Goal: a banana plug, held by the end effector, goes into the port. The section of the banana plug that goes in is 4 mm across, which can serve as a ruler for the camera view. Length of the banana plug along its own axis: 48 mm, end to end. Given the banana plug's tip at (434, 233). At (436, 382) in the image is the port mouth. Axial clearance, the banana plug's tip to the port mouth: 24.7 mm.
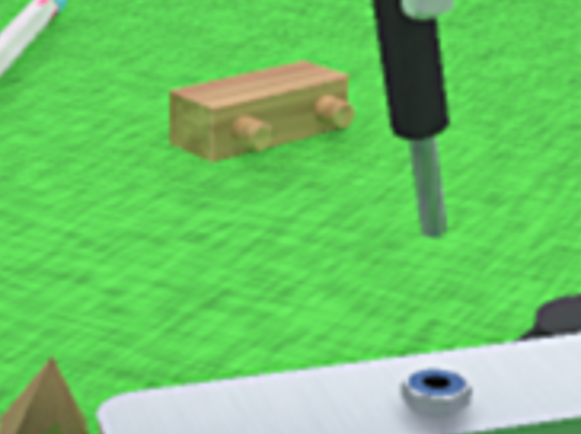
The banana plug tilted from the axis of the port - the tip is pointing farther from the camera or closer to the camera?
farther
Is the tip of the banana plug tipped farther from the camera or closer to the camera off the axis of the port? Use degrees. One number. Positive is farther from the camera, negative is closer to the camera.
12
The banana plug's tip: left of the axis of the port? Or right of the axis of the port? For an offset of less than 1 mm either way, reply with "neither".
left
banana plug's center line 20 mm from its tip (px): (418, 112)
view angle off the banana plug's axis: 57°
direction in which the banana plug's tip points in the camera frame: [0.17, 0.80, 0.58]
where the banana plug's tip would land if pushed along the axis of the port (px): (426, 383)
